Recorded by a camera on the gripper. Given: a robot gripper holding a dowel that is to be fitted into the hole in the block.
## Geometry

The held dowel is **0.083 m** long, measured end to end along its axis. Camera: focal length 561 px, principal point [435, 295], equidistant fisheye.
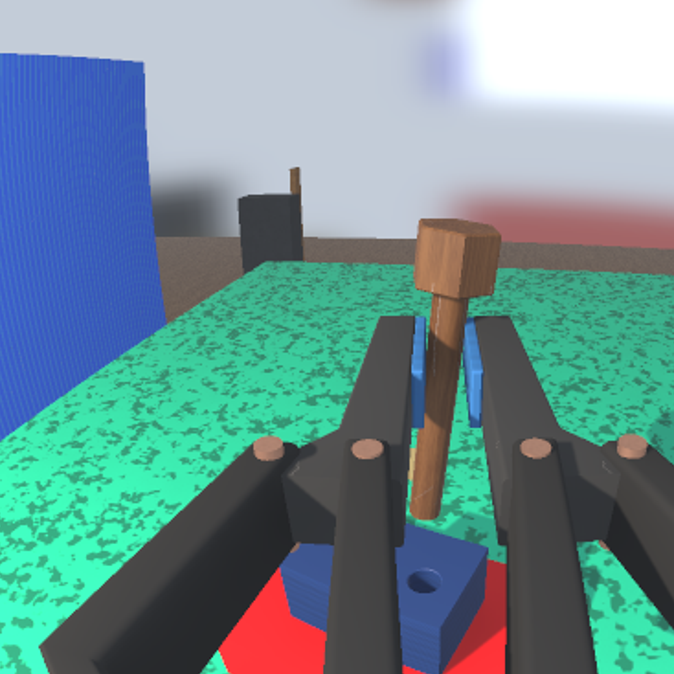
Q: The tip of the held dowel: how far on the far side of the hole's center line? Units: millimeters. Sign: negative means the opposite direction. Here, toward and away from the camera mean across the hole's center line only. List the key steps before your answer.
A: Leading end at [424, 510], hole at [424, 580]
Gap along the axis ≈ 24.2 mm
Pushed straight in, it lands at [425, 568]
Its miss has a component of 12.6 px to the far side
Scale that way ≈ 2.23 px/mm
Offset = 12.6 / 2.23 = 5.7 mm
So: 5.7
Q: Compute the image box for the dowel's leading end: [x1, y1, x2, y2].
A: [409, 501, 440, 520]
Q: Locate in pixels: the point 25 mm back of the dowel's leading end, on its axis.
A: [433, 439]
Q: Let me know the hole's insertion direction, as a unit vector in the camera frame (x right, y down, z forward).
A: [0.00, 0.95, 0.30]
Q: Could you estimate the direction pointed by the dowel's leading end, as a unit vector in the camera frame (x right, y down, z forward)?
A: [-0.10, 0.95, 0.30]
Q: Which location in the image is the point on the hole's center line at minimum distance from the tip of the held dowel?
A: [423, 523]
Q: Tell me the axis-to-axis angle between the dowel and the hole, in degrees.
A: 6
